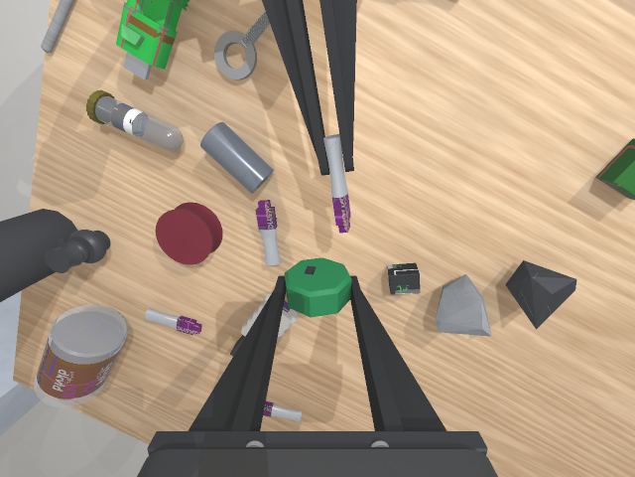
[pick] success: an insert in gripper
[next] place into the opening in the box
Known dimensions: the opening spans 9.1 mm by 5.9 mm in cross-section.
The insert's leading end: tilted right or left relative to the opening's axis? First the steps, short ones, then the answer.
Leading end at (345, 229)
50 mm back along its center line: (333, 144)
If it were straight, that would be at (346, 144)
The difference has a component of 12.7 px left
At about 1.89 px/mm, that's 12.7 / 1.89 = 6.7 mm
Its back end leans asin(6.7 / 50) = 8° that way, so its leading end points right
Final answer: right
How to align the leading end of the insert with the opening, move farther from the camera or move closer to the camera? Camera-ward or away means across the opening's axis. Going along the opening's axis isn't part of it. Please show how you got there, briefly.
Leading end at (345, 229), opening at (310, 270)
Gap along the axis ≈ 24.5 mm
Pushed straight in, it lands at (344, 264)
Its miss has a component of 5.1 px farther from the camera
Scale that way ≈ 0.86 px/mm
Offset = 5.1 / 0.86 = 5.9 mm
Final answer: closer
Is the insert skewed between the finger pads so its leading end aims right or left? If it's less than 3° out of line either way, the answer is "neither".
neither
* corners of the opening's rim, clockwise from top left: (307, 265), (316, 266), (313, 274), (303, 273)
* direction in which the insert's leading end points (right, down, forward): [0.16, 0.89, 0.42]
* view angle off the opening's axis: 57°
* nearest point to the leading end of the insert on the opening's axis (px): (308, 234)
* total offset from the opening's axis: 22.4 mm
